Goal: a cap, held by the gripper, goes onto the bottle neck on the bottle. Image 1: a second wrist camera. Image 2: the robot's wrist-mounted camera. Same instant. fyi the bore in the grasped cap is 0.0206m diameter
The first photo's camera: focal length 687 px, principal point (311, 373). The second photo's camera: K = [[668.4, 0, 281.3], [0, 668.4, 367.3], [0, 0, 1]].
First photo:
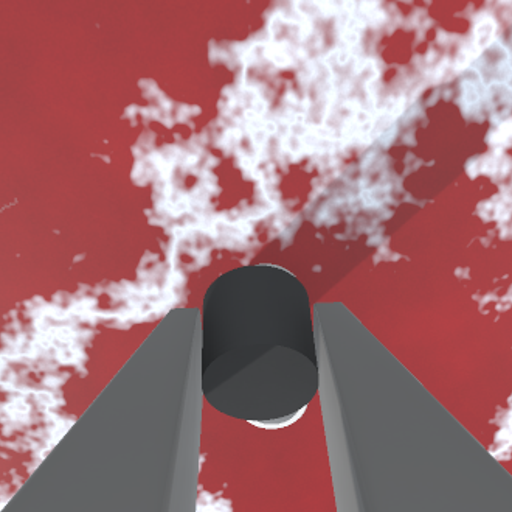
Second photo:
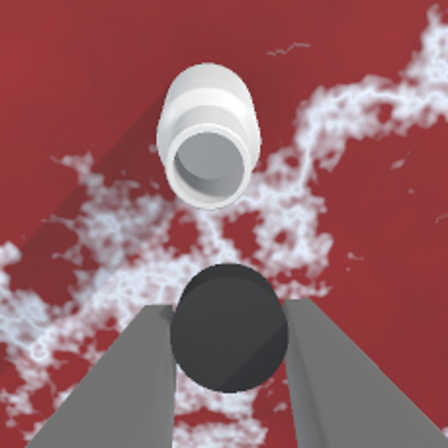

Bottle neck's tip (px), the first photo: (272, 400)
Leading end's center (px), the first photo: (256, 305)
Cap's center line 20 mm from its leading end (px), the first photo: (260, 373)
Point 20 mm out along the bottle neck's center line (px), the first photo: (275, 449)
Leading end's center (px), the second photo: (229, 313)
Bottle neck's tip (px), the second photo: (208, 168)
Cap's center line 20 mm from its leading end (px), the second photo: (229, 333)
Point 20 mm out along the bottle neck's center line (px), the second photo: (208, 198)
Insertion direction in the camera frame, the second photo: [-0.09, -0.54, 0.84]
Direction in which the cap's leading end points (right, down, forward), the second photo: [-0.08, -0.27, 0.96]
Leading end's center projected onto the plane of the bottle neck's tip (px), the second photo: (228, 298)
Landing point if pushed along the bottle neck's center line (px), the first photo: (255, 289)

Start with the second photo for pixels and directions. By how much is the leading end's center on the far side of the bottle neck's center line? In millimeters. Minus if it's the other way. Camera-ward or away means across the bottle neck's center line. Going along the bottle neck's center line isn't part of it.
31.0

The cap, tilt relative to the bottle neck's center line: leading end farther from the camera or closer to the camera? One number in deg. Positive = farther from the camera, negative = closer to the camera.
17

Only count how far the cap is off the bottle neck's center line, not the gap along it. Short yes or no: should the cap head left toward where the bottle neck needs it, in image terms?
Yes

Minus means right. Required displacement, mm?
3.7 mm

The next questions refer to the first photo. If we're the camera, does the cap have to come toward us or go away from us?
away from us

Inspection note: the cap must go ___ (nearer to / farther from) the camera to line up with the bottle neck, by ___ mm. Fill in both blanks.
Farther from, 31.2 mm

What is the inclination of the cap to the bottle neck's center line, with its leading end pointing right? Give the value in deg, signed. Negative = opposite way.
0
